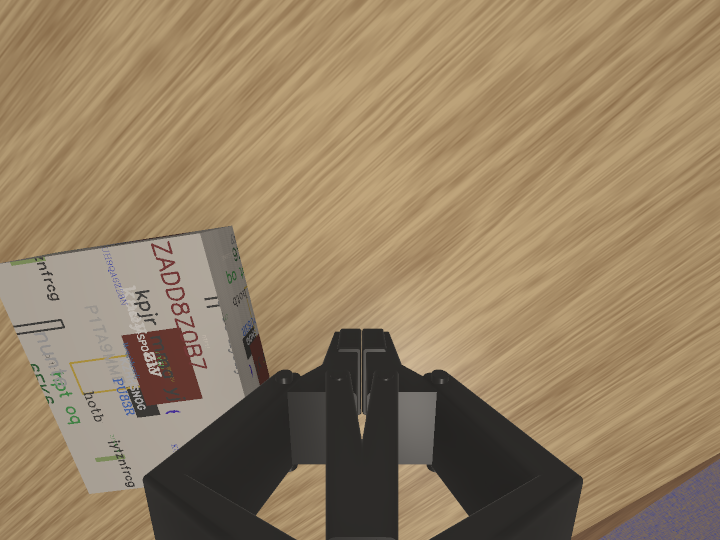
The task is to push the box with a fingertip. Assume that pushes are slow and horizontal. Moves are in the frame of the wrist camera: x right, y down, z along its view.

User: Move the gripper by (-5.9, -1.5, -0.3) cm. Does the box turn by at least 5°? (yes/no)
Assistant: yes
